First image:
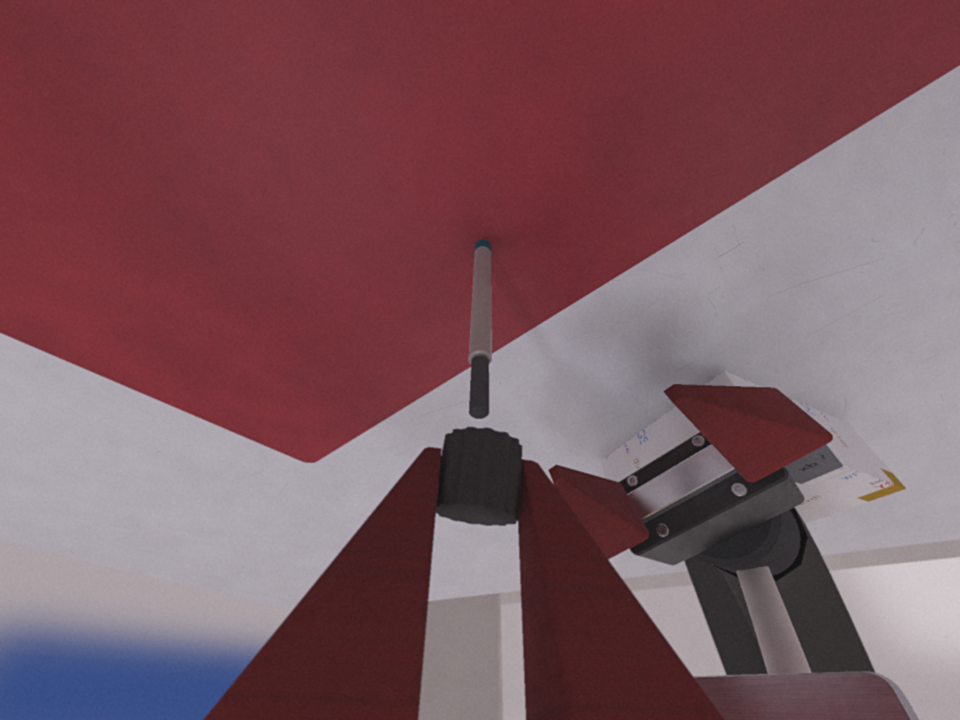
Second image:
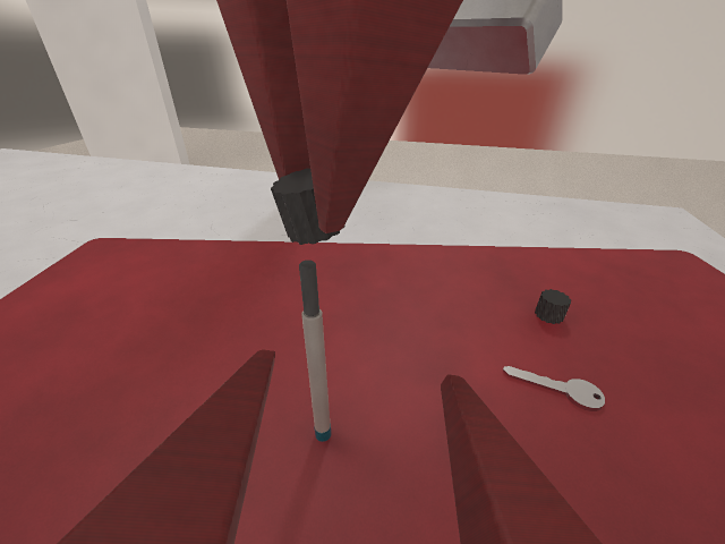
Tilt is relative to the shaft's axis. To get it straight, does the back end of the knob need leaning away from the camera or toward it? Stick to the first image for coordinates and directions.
Toward the camera
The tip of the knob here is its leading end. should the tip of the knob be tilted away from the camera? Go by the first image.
yes
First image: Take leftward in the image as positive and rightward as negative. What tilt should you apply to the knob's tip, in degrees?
5°
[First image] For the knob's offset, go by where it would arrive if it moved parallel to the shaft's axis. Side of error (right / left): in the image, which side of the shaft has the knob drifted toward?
Right
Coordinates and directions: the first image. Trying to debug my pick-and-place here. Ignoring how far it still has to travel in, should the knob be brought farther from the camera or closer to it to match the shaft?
Farther
